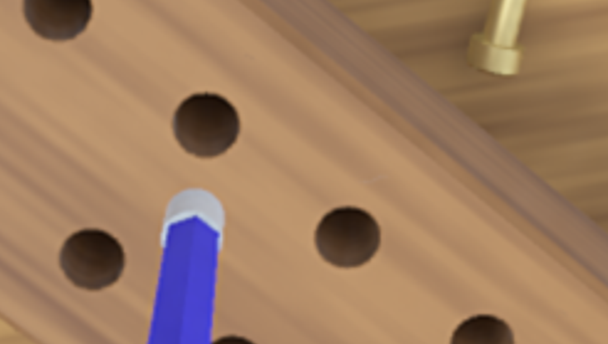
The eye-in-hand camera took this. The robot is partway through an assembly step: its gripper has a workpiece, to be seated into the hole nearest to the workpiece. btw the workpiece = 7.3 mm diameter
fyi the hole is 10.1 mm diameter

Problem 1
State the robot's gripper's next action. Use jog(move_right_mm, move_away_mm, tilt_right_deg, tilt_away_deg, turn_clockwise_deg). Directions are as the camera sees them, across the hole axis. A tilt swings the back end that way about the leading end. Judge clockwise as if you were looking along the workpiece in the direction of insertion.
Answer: jog(0.1, 0.5, 0, 0, 0)
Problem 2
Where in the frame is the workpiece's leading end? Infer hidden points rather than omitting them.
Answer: (195, 213)
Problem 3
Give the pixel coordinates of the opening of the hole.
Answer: (206, 125)
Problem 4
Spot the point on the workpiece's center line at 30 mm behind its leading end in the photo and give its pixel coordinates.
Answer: (183, 304)
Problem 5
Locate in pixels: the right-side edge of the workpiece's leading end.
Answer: (215, 216)
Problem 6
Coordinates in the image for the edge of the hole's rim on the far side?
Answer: (202, 157)
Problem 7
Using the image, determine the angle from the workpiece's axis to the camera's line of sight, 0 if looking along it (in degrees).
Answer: 19°
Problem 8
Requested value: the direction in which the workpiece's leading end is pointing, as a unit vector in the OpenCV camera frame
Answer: [0.01, -0.36, 0.93]
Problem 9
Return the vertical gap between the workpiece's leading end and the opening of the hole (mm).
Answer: 41.0 mm
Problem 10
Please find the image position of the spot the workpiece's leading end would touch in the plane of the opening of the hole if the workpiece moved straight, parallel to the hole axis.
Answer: (206, 122)
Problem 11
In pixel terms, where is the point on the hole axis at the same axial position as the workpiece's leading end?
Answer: (195, 217)
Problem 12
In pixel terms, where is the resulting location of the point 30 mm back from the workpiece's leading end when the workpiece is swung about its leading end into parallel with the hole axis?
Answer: (184, 305)
